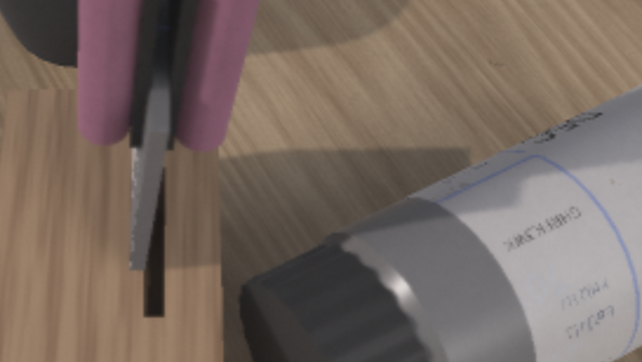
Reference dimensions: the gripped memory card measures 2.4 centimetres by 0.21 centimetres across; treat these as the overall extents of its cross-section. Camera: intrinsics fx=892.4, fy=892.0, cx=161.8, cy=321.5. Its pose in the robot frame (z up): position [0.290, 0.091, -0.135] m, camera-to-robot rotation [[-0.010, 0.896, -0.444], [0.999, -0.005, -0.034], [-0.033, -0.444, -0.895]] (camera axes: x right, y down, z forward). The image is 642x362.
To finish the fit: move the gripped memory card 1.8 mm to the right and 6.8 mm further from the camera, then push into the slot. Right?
Not yet. That move goes the wrong way. Tilt the gripped memory card's back end 7 deg to the left and 2 deg further from the camera, pivoting on its lower end. Shift the gripped memory card 1.8 mm to the right and 6.8 mm nearer to the camera. Then guide it straight in.
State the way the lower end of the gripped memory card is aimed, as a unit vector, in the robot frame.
[-0.03, -0.13, -0.99]
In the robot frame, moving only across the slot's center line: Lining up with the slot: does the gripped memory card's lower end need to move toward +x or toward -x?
+x
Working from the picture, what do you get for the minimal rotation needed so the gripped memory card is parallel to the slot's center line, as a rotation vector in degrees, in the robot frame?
[8, -2, 0]
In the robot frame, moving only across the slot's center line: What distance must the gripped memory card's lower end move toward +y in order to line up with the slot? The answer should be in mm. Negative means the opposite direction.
2.4
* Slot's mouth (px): (154, 238)
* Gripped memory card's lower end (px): (138, 197)
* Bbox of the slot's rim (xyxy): [142, 166, 165, 317]
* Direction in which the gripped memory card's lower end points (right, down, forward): [-0.10, 0.41, 0.90]
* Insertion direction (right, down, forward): [0.03, 0.44, 0.90]
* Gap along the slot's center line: 0.6 mm
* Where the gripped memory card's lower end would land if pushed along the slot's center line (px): (139, 199)
